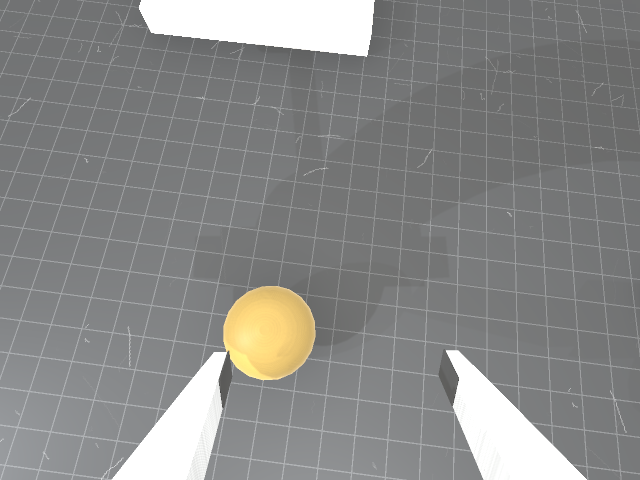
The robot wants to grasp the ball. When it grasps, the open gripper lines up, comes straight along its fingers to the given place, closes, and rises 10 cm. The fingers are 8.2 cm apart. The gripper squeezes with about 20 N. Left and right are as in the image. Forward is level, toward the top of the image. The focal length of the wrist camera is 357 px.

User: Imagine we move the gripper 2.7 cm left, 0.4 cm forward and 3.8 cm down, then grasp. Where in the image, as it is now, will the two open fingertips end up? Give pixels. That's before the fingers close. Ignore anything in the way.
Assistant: (192, 350) and (359, 349)

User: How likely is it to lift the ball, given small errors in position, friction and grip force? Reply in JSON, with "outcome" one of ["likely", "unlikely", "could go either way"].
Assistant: {"outcome": "likely"}
